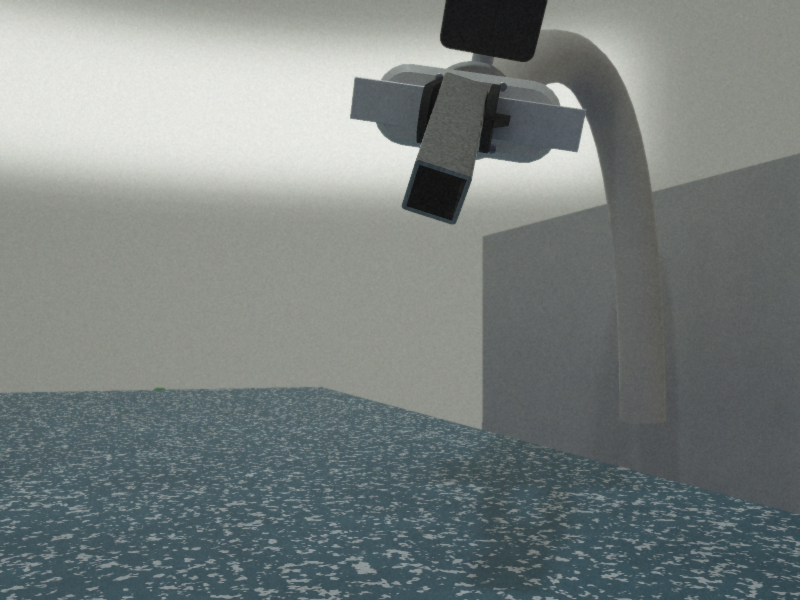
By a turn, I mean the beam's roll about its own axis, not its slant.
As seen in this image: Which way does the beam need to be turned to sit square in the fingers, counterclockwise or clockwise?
counterclockwise
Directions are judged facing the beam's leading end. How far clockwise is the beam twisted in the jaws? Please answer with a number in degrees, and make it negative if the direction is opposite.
10
